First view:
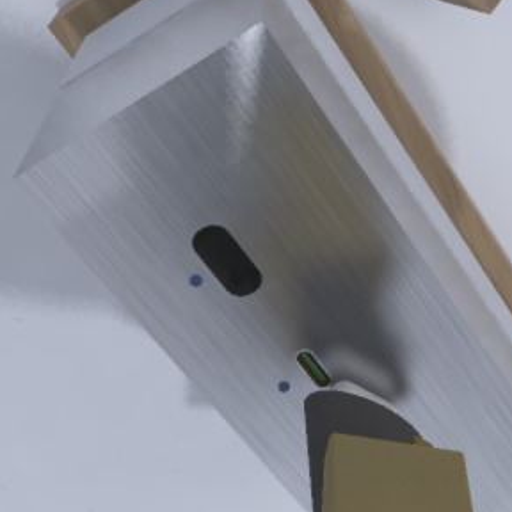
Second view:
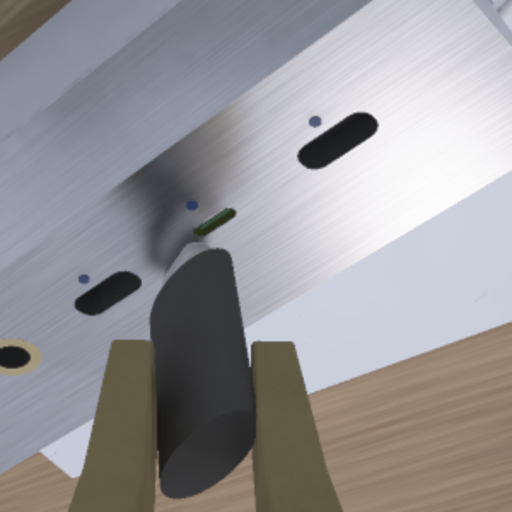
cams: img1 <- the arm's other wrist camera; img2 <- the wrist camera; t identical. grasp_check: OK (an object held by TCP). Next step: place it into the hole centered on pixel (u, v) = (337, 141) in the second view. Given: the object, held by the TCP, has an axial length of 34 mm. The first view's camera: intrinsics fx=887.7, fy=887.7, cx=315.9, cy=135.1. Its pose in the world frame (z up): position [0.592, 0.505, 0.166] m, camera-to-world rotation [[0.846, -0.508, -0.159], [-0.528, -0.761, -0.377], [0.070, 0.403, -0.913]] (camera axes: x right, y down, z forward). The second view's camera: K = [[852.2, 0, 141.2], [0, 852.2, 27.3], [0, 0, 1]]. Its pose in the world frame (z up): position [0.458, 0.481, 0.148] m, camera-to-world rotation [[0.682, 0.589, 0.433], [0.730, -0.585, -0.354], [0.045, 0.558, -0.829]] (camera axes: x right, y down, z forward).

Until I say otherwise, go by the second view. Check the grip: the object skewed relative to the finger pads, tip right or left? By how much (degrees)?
Left, 5°

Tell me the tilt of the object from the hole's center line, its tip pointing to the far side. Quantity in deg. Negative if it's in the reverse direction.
0

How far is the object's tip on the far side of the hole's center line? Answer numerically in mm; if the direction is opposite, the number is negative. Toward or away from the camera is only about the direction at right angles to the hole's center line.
20.4

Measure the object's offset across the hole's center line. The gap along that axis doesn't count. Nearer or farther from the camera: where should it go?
nearer

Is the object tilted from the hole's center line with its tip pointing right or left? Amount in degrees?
0°

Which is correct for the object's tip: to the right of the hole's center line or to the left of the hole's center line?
Left

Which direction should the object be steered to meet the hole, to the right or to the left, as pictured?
It should be steered to the right.

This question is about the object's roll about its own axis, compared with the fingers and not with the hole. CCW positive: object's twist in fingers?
-27°

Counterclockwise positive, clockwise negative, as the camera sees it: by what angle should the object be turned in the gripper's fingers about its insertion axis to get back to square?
27°

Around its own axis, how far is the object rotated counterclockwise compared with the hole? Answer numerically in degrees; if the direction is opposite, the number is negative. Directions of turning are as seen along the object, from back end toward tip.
23

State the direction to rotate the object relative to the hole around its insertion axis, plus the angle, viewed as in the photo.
clockwise, 23°
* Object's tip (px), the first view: (361, 402)
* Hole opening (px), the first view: (227, 261)
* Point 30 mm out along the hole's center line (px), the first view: (222, 389)
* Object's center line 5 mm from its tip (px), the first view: (365, 423)
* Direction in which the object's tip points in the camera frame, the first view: [-0.07, -0.40, 0.91]
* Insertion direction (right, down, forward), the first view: [-0.07, -0.40, 0.91]
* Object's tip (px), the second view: (186, 266)
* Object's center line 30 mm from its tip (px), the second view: (205, 431)
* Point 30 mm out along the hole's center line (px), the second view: (392, 297)
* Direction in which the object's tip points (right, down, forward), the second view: [-0.04, -0.56, 0.83]
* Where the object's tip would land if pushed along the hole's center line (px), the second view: (186, 259)
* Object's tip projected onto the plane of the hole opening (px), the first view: (361, 397)
